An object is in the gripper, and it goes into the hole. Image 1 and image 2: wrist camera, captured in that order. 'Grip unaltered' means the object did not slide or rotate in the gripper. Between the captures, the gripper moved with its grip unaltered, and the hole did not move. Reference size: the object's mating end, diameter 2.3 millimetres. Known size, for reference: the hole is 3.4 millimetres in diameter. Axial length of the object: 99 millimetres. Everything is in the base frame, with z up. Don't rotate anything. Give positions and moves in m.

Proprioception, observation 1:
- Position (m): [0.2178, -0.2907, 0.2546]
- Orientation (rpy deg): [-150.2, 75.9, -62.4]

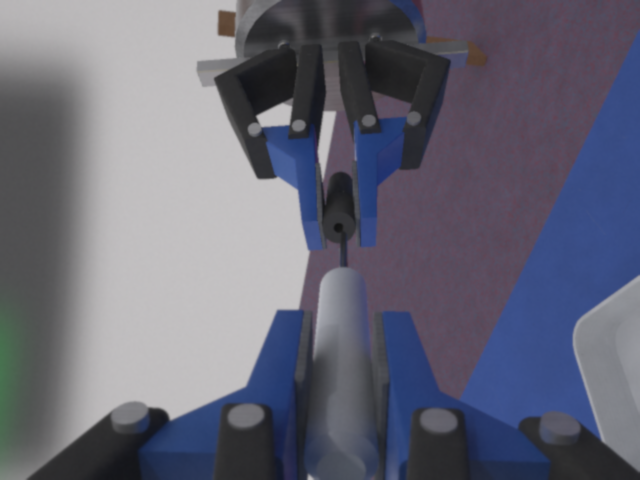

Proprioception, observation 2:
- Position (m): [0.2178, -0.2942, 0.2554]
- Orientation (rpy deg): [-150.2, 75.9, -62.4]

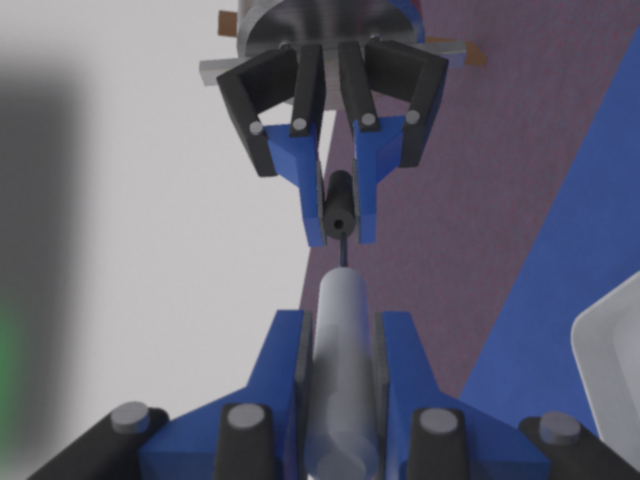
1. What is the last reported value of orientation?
[-150.2, 75.9, -62.4]

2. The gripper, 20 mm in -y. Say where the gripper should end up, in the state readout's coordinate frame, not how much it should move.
[0.2178, -0.3142, 0.2554]
